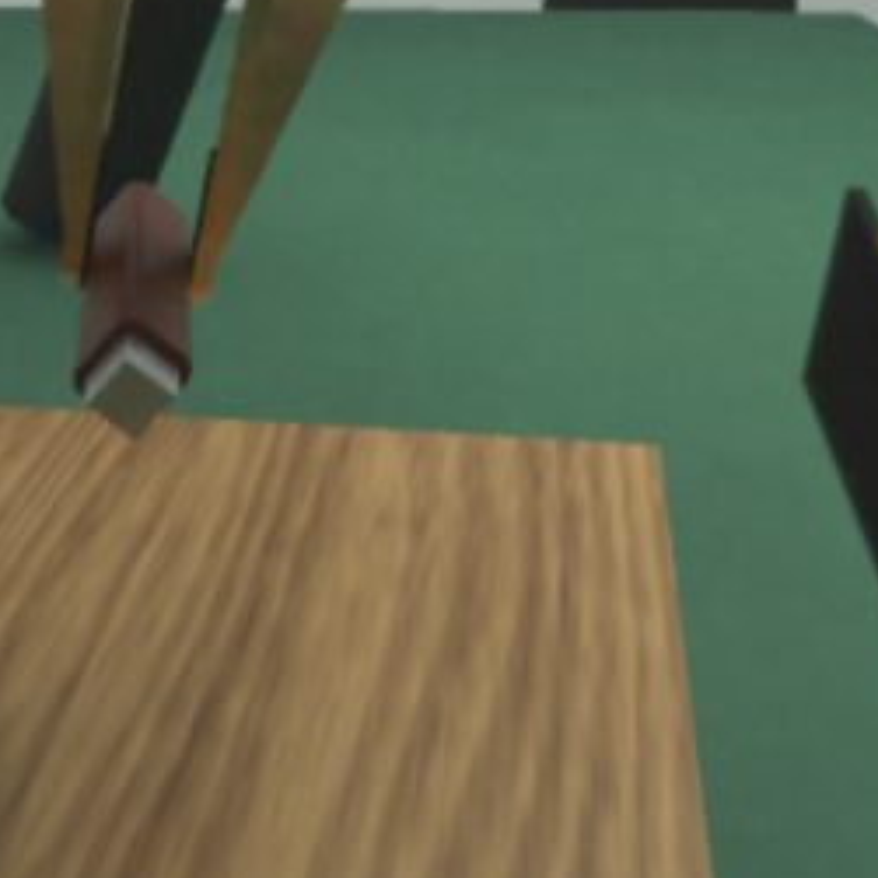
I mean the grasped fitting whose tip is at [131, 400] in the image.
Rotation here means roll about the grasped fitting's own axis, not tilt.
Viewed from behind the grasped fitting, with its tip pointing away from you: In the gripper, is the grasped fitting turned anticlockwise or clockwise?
Anticlockwise
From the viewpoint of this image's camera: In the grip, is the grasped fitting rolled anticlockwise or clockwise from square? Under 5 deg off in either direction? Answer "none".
Clockwise
